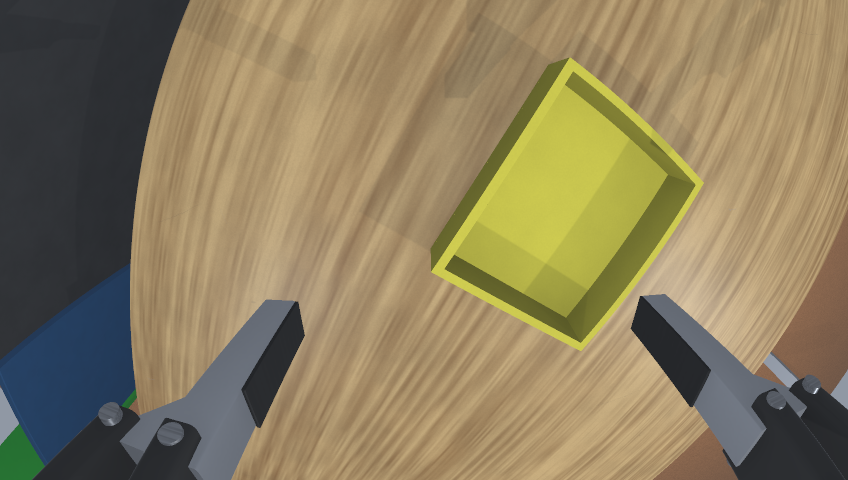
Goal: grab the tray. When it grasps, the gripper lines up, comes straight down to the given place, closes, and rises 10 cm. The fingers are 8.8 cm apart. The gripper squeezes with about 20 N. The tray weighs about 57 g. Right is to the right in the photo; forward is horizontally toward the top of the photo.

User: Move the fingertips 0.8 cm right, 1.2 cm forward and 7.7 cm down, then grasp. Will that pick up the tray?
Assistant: Yes.
